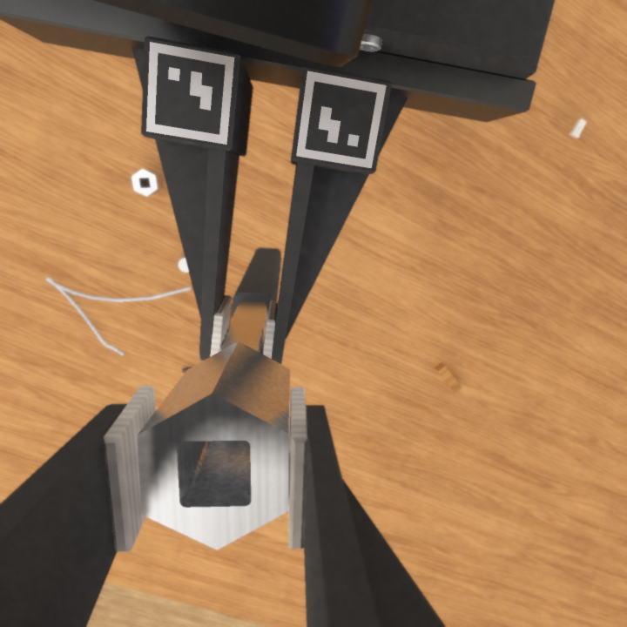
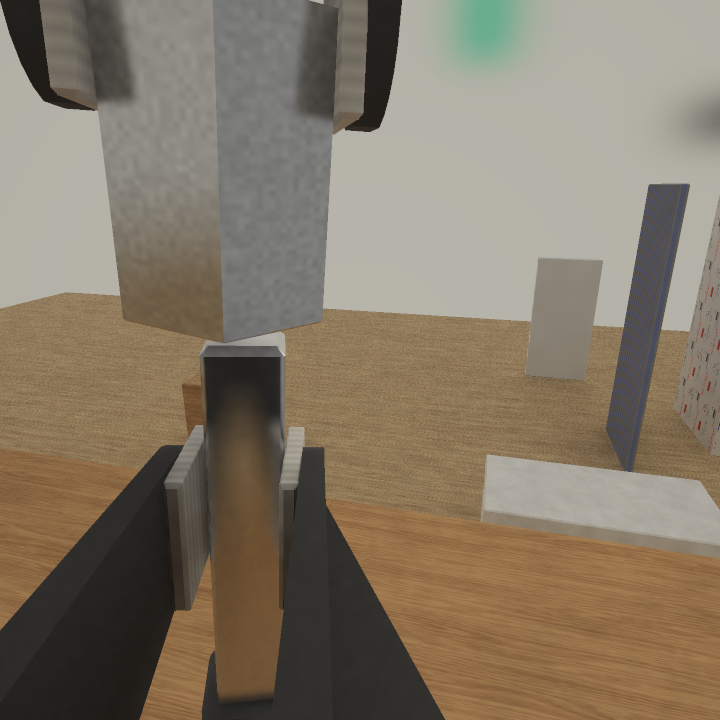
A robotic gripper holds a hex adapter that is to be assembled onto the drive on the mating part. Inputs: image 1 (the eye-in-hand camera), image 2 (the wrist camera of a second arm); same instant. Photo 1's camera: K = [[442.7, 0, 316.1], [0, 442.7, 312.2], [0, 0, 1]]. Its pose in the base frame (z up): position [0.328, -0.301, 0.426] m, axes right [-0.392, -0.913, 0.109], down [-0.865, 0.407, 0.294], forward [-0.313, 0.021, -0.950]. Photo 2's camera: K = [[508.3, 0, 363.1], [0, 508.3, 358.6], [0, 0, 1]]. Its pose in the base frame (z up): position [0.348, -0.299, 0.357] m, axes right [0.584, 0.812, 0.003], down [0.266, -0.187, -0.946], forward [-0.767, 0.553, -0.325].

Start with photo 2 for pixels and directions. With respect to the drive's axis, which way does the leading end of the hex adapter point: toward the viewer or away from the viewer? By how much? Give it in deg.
Away, 6.2 deg
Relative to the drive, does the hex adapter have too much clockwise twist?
No.
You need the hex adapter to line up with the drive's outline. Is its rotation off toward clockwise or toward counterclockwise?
It's off toward counterclockwise.
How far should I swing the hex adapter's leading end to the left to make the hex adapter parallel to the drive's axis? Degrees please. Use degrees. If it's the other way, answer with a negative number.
-0.3
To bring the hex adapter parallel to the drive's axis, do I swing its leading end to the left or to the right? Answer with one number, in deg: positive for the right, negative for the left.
0.3
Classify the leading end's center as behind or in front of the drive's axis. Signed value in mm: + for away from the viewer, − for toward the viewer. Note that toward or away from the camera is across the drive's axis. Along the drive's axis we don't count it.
-0.1
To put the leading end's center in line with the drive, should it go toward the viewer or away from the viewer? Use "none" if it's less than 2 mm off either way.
none
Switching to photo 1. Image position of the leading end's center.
(239, 396)
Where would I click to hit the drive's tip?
(233, 389)
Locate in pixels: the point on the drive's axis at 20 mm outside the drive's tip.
(219, 442)
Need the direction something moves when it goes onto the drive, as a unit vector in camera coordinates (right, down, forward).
[-0.06, -0.28, 0.96]
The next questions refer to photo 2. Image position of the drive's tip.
(245, 336)
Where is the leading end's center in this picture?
(229, 304)
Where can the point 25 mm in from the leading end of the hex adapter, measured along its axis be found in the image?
(222, 55)
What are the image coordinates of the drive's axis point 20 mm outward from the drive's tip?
(241, 156)
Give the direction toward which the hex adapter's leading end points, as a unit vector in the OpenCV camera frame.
[-0.09, 0.90, 0.42]
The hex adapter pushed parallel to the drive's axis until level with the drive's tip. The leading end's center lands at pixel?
(230, 336)
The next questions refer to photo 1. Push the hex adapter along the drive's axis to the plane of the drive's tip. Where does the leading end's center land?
(241, 388)
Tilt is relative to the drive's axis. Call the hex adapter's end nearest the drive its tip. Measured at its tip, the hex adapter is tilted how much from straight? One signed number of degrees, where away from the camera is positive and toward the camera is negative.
+5.8°
